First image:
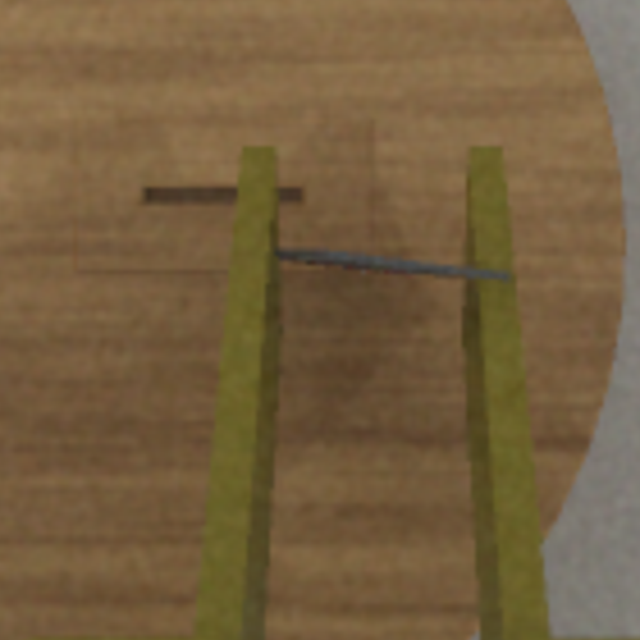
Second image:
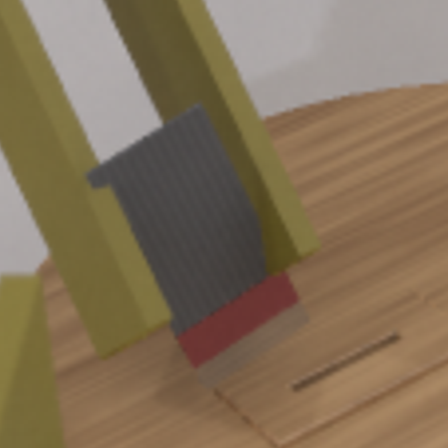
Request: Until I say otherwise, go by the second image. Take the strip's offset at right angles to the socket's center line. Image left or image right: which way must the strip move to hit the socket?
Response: Image right

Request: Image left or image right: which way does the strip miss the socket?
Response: Image left

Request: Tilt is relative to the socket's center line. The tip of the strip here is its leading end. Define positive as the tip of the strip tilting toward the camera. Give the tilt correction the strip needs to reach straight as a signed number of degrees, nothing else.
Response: 8

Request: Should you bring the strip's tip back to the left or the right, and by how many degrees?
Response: The left, 13°

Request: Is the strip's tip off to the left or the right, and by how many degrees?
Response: The right, 13°

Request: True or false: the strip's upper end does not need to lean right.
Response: false

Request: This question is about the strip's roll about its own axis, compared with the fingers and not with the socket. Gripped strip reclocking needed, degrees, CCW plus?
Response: +7°

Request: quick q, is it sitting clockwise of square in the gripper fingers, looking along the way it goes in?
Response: yes

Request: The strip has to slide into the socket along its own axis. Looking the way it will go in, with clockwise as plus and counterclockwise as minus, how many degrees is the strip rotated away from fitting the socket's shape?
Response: +7°

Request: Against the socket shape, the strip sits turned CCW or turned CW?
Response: CW

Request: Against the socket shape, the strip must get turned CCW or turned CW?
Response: CCW
